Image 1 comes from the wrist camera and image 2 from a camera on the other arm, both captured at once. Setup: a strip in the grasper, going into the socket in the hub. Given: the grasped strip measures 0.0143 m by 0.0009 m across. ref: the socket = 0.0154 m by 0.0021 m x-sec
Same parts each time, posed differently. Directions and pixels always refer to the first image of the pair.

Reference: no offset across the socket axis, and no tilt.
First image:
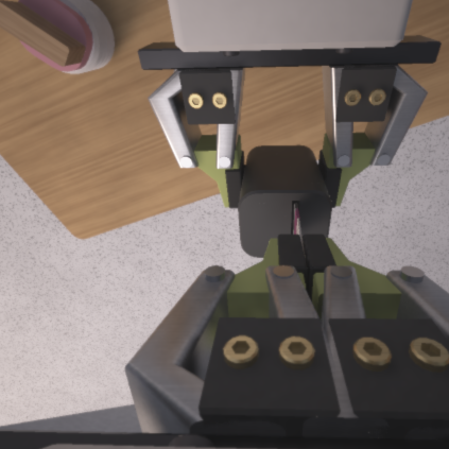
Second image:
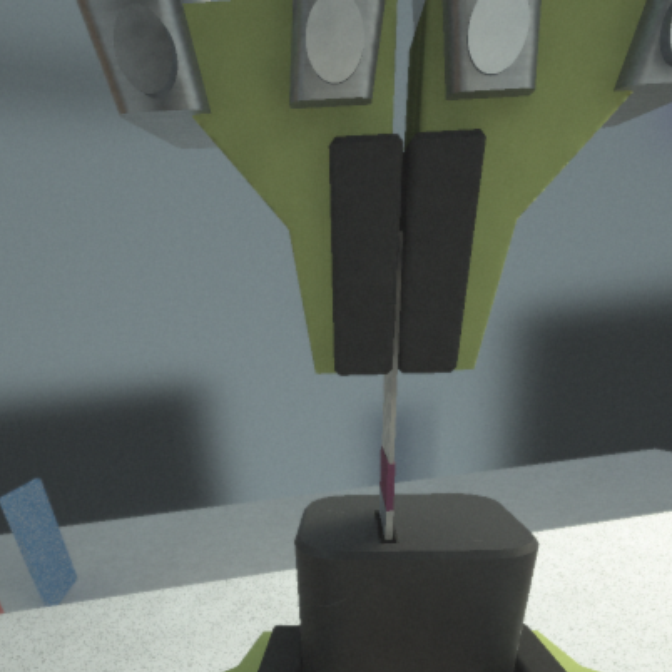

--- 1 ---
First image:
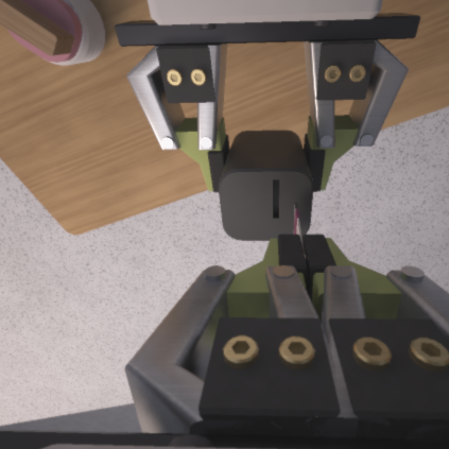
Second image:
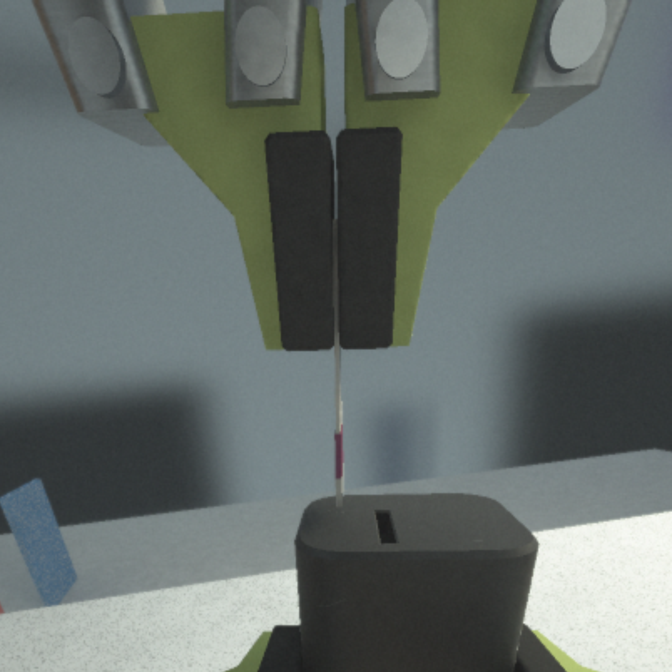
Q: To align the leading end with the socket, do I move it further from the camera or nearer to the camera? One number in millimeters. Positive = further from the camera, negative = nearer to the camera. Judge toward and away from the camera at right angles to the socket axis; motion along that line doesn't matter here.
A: -7.6
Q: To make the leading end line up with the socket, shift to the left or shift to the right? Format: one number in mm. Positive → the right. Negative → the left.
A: -6.0
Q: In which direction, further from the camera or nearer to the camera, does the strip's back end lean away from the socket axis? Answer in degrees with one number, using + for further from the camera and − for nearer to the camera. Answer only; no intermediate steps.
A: 0.4
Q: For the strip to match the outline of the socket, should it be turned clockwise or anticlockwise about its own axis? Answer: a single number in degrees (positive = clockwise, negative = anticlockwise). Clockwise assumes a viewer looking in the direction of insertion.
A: 0.0
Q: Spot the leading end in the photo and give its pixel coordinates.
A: (295, 220)
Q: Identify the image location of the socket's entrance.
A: (276, 199)
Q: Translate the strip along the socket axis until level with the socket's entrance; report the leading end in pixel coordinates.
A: (294, 216)

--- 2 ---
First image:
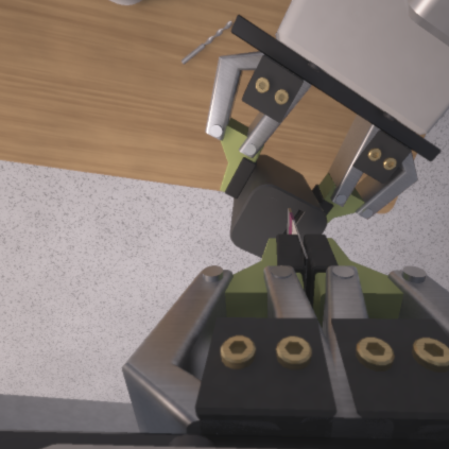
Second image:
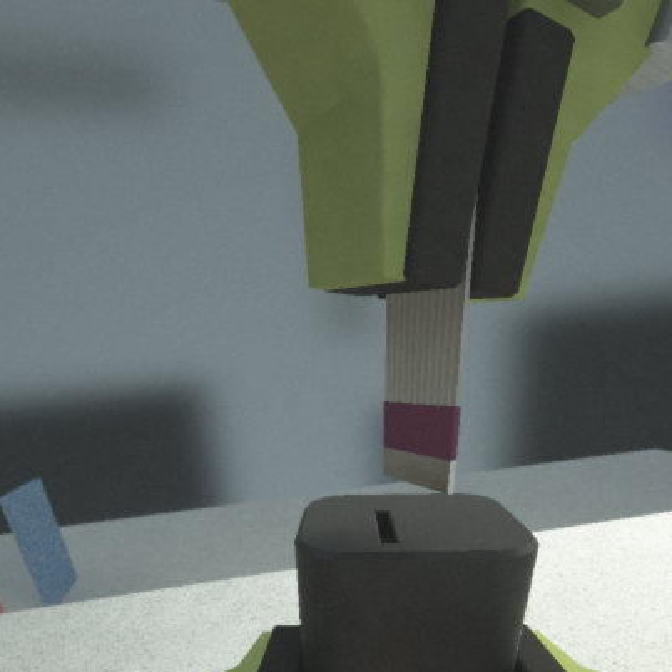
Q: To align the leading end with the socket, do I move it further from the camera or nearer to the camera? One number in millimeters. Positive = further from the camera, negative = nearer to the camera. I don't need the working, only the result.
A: 4.4
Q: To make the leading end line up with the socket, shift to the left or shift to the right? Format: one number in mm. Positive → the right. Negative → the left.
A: 0.9
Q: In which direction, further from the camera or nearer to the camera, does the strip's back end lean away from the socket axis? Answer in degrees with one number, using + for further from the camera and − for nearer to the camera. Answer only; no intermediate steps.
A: 0.7
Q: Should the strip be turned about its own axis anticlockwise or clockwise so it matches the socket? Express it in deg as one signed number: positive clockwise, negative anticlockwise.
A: 30.2
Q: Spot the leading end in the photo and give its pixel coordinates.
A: (288, 225)
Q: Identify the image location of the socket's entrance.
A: (291, 226)
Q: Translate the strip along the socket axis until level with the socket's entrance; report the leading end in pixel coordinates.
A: (286, 217)

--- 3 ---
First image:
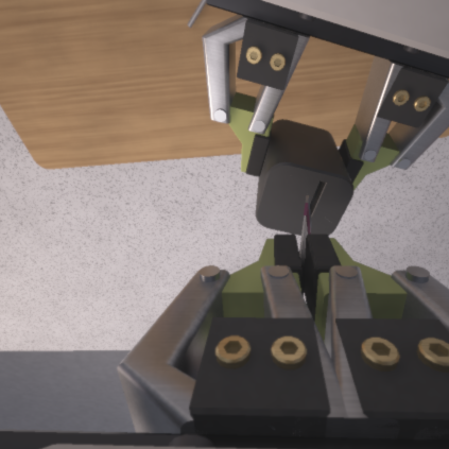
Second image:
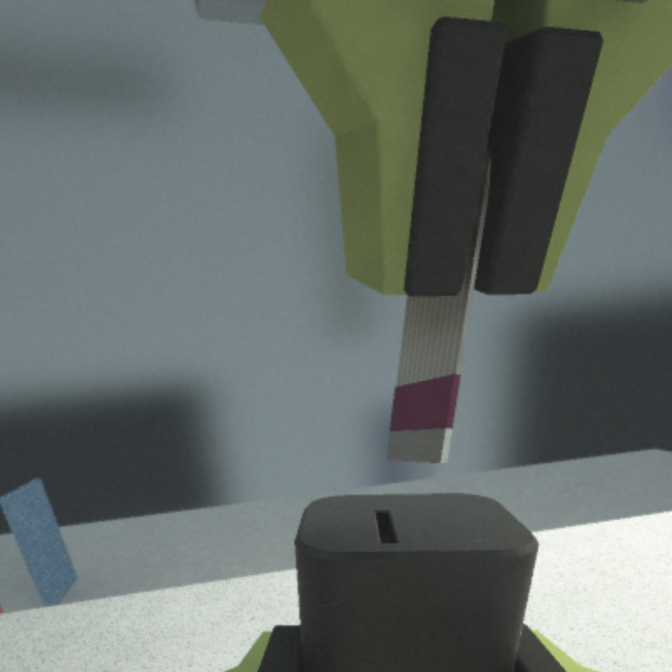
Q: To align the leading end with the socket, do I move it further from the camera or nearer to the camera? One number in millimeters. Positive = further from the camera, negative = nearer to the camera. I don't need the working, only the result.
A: 1.9
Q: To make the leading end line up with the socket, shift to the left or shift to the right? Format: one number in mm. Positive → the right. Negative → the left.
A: 3.0
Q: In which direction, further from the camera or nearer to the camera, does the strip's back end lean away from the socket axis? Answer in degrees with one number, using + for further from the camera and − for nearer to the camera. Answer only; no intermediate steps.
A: 6.5
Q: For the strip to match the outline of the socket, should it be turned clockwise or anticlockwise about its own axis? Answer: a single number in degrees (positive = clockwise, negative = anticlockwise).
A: 23.6
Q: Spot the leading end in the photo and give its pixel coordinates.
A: (308, 210)
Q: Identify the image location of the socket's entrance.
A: (315, 199)
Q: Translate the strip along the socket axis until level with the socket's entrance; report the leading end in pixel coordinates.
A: (306, 197)
